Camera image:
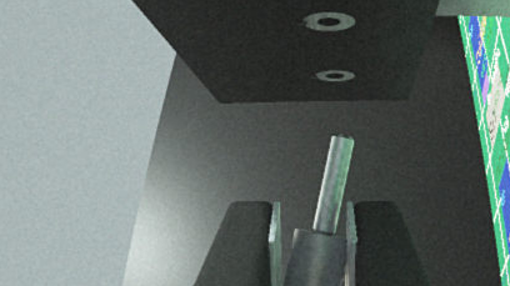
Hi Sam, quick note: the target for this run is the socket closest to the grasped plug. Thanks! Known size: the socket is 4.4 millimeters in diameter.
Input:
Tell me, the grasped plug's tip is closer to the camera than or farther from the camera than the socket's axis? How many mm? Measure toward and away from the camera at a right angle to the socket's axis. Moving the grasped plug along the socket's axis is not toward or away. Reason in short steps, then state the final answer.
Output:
Tip at (343, 135), socket at (328, 21)
Gap along the axis ≈ 20.9 mm
Pushed straight in, it lands at (342, 25)
Its miss has a component of 4.2 px farther from the camera
Scale that way ≈ 1.91 px/mm
Offset = 4.2 / 1.91 = 2.2 mm
So: Farther, 2.2 mm
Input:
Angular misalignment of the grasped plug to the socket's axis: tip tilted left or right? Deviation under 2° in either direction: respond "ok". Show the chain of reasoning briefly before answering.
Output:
Tip at (343, 135)
20 mm back along its center line: (320, 245)
If it were straight, that would be at (344, 247)
The difference has a component of 23.5 px left
At about 5.65 px/mm, that's 23.5 / 5.65 = 4.2 mm
Its rear end leans asin(4.2 / 20) = 12° that way, so its tip points right
So: Right
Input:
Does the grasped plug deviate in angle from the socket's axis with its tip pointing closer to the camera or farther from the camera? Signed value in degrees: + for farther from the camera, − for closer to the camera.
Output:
-5
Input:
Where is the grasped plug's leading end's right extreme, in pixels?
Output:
(351, 137)
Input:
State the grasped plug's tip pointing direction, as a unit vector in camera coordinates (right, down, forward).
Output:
[0.20, -0.98, -0.03]
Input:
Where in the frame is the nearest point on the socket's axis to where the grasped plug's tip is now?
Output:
(329, 133)
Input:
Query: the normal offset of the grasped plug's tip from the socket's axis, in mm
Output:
3.3 mm
